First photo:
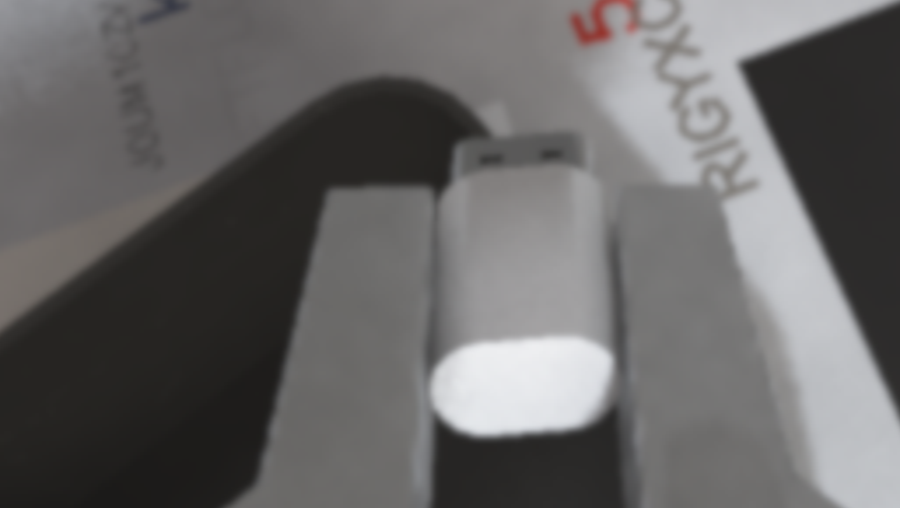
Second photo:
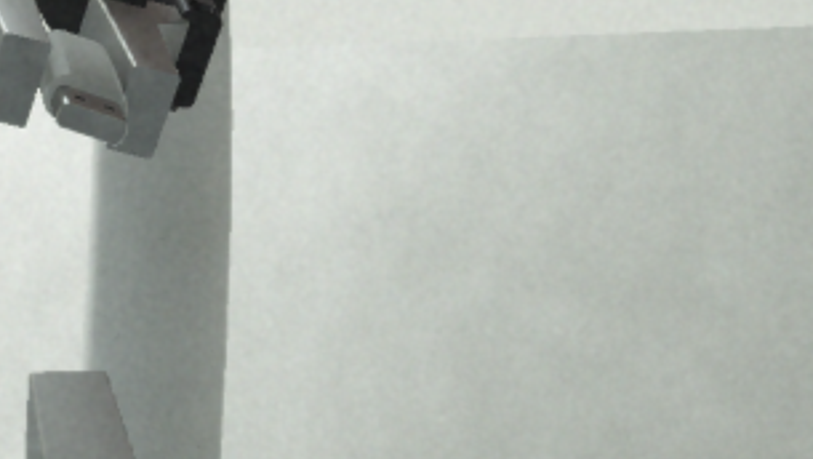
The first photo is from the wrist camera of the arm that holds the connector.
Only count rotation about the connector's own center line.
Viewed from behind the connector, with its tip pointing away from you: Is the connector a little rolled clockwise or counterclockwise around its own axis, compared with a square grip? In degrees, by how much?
counterclockwise, 5°

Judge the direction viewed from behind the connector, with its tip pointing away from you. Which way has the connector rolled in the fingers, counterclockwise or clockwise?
counterclockwise
